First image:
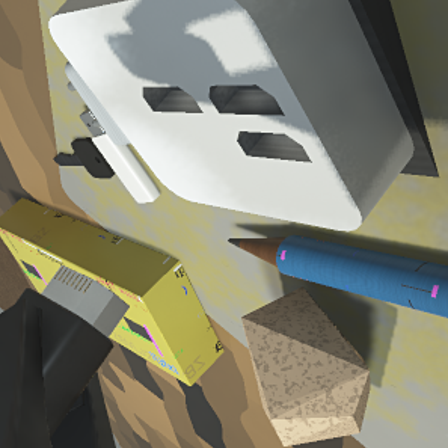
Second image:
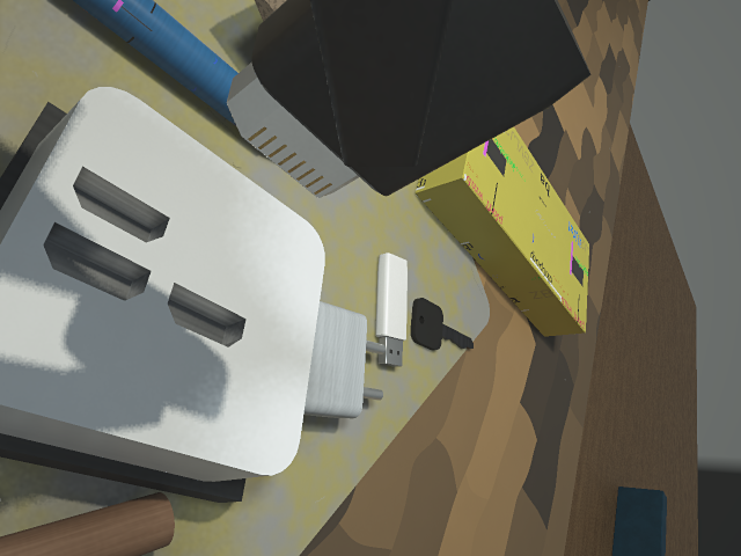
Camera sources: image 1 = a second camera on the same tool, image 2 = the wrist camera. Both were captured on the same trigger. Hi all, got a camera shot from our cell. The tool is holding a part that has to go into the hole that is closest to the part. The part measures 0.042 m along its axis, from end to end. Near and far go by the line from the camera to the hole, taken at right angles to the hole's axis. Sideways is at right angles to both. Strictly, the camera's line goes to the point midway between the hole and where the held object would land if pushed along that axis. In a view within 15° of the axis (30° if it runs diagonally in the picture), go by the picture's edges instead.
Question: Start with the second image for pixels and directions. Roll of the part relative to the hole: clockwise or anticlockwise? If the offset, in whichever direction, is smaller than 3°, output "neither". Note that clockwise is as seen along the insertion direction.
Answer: neither
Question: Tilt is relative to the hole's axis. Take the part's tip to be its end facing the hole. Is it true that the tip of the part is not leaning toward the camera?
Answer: No
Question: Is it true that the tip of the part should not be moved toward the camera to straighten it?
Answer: Yes
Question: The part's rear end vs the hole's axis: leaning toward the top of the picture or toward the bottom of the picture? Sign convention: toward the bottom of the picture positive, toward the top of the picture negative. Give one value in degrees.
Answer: -2
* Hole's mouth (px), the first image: (241, 100)
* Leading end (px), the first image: (91, 282)
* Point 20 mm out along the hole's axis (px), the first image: (194, 158)
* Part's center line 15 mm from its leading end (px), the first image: (55, 334)
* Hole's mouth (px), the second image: (98, 266)
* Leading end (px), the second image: (284, 148)
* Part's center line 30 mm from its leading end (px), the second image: (451, 32)
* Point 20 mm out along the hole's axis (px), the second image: (145, 236)
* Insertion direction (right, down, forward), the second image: [-0.77, 0.29, 0.57]
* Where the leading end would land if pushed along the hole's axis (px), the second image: (99, 266)
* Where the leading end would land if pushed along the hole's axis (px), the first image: (240, 100)
